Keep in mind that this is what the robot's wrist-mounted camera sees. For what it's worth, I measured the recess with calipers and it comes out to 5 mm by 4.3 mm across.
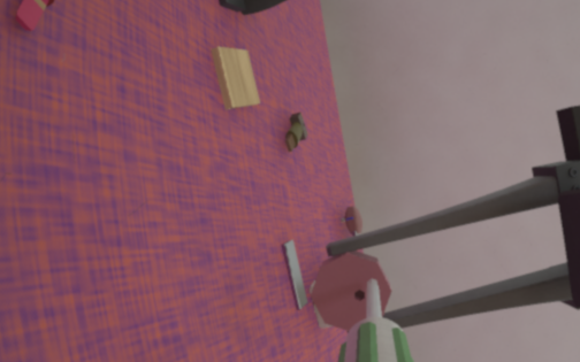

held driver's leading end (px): [372, 283]
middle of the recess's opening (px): [359, 295]
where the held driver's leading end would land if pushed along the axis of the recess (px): [372, 281]
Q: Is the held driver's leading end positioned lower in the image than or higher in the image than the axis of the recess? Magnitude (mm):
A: higher, 5.8 mm
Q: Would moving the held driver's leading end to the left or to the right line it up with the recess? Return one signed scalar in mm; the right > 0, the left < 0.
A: -5.3
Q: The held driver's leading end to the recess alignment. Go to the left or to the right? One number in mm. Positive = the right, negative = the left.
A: -5.3
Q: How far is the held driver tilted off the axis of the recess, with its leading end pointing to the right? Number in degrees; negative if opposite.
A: 0
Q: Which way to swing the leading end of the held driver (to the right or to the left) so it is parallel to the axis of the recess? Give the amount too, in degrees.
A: 0°
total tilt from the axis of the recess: 0°
